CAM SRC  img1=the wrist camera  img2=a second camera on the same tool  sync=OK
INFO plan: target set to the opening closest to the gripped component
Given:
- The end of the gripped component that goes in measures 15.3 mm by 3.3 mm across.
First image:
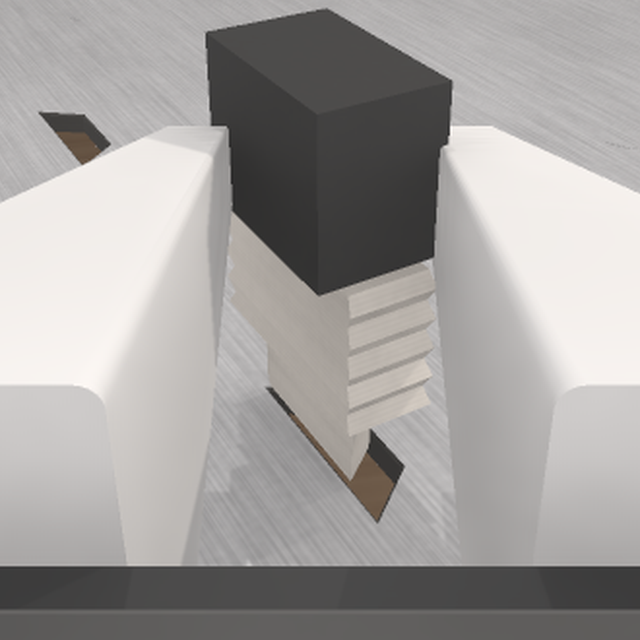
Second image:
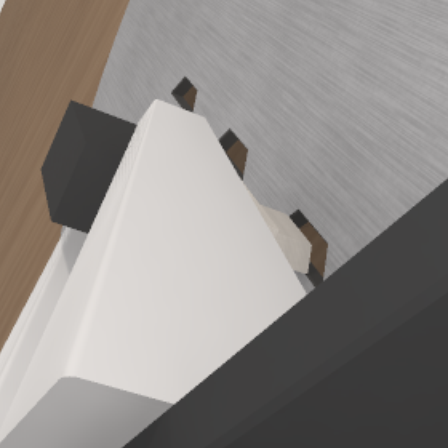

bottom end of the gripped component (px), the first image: [323, 424]
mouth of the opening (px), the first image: [343, 438]
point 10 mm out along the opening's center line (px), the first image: [344, 349]
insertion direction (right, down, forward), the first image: [0.00, 0.86, 0.50]
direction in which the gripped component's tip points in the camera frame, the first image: [0.00, 0.86, 0.50]
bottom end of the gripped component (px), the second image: [294, 239]
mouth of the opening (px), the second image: [303, 242]
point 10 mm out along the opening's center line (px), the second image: [241, 220]
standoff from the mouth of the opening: 0.2 mm
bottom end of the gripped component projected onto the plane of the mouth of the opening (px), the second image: [295, 239]
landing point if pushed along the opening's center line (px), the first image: [323, 425]

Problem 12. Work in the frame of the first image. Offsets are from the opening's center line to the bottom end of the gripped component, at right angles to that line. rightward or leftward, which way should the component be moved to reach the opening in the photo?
rightward

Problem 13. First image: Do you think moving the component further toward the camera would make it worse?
No

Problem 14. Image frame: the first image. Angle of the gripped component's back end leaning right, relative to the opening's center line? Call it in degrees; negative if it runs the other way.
0
